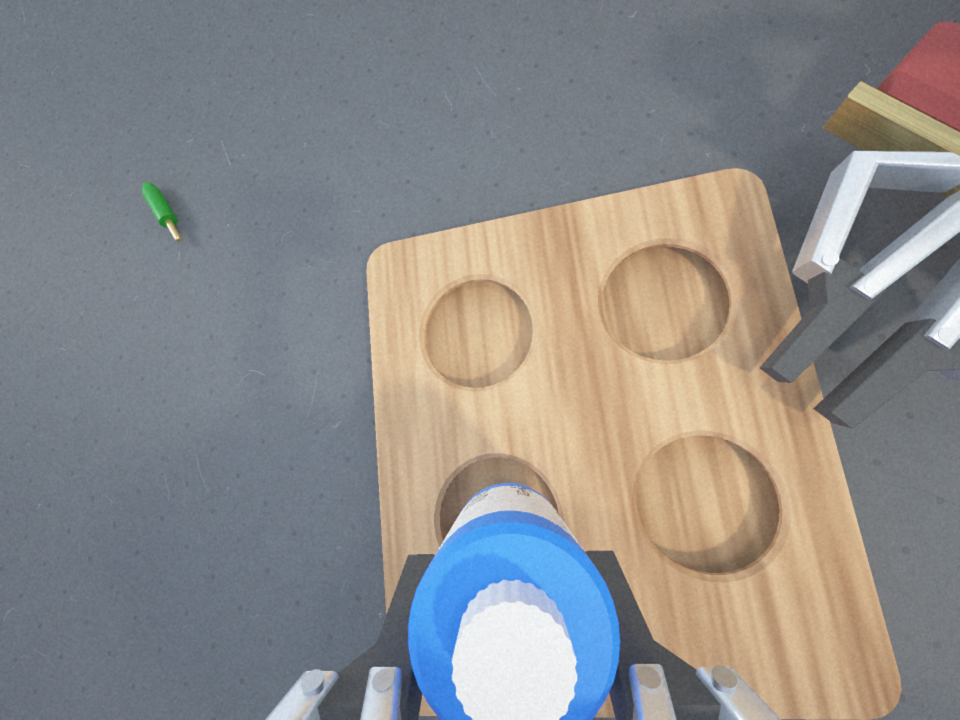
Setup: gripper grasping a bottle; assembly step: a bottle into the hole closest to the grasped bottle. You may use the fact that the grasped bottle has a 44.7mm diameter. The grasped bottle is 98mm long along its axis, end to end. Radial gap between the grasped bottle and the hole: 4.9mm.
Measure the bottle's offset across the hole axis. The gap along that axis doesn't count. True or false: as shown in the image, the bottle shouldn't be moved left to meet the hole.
False

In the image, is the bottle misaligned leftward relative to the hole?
No

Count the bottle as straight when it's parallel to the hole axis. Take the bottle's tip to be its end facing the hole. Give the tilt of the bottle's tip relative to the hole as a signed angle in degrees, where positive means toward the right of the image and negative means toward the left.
-10°

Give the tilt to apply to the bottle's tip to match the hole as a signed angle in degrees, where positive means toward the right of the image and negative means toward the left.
+10°

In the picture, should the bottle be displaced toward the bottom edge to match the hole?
No

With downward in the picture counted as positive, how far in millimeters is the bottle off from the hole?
+4.6 mm
